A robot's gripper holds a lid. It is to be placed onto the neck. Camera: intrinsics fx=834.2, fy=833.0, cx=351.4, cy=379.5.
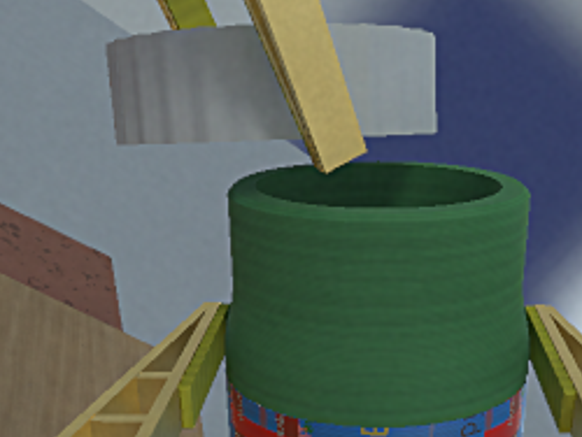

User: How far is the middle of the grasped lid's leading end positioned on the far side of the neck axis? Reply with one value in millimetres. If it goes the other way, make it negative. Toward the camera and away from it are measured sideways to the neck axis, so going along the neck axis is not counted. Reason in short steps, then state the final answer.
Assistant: Leading end at (278, 138), neck at (378, 183)
Gap along the axis ≈ 5.3 mm
Pushed straight on, it lands at (279, 173)
Its miss has a component of 10.3 px away from the camera
Scale that way ≈ 1.13 px/mm
Offset = 10.3 / 1.13 = 9.1 mm
Final answer: +9.1
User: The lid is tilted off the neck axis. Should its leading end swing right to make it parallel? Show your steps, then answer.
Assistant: Leading end at (278, 138)
10 mm back along its center line: (274, 70)
If it were straight, that would be at (275, 70)
The difference has a component of 2.1 px left
At about 6.6 px/mm, that's 2.1 / 6.6 = 0.3 mm
Its back end leans asin(0.3 / 10) = 2° that way, so its leading end points right
Final answer: no
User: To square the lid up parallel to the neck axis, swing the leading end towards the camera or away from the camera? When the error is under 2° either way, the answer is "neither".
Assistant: away
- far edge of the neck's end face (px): (370, 161)
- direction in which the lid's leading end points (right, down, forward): [0.04, 0.96, 0.29]
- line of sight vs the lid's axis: 90°
